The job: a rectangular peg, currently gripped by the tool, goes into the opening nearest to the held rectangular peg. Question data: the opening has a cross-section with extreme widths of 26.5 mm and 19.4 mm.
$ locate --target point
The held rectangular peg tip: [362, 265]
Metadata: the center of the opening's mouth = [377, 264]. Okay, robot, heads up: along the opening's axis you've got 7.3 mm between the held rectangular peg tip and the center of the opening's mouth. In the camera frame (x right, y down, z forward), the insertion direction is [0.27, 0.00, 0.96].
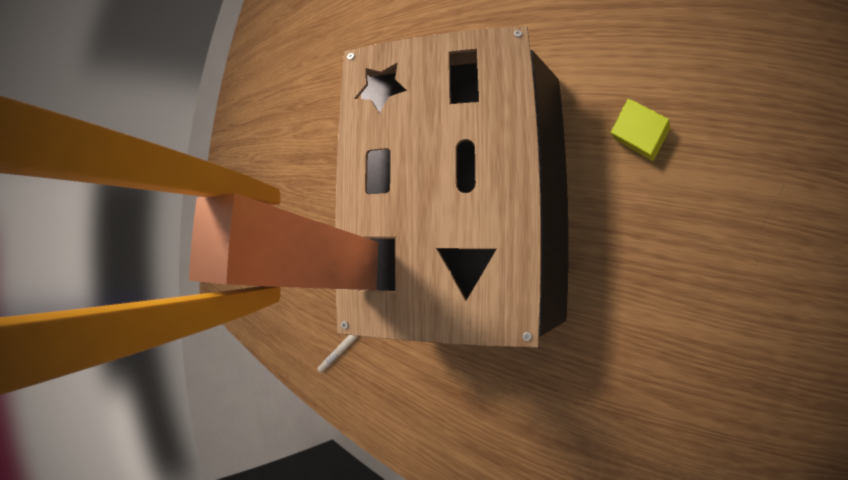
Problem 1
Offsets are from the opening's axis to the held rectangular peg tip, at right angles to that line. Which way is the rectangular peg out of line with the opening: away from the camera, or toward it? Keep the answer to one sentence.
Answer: It is out of line away from the camera.

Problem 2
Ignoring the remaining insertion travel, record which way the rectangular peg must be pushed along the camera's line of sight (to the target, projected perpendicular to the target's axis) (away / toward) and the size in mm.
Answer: Toward, 4.7 mm

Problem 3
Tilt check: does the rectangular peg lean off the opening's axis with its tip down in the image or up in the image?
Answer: down

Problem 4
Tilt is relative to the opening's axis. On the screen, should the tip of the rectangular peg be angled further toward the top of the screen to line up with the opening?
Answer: Yes

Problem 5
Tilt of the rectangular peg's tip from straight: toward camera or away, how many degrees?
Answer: Away, 2°

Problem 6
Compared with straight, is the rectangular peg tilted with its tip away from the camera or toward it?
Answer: It's tilted with its tip away from the camera.

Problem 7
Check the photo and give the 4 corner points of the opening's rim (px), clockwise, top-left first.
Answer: [359, 238], [394, 238], [394, 291], [360, 289]

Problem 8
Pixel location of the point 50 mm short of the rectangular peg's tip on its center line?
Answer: [305, 255]

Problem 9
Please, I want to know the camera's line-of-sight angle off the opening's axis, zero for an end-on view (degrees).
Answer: 24°

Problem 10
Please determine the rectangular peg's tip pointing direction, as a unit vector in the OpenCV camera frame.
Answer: [0.26, 0.12, 0.96]

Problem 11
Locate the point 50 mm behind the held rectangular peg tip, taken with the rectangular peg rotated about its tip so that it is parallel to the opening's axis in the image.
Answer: [303, 272]
